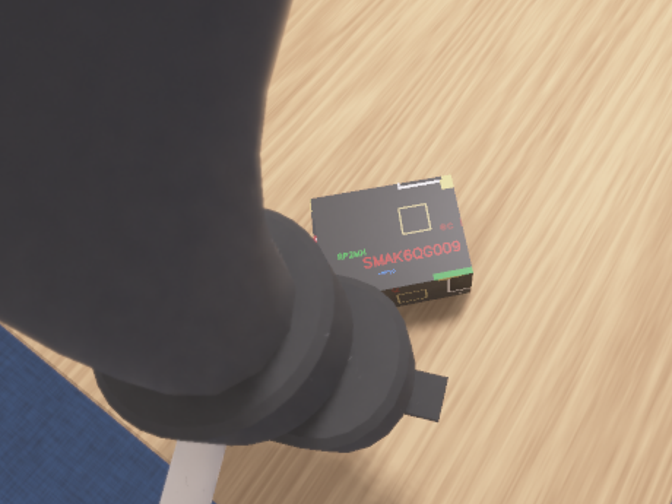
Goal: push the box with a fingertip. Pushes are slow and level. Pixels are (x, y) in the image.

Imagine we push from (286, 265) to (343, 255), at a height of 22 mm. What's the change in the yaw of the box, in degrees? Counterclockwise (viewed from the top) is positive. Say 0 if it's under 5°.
0
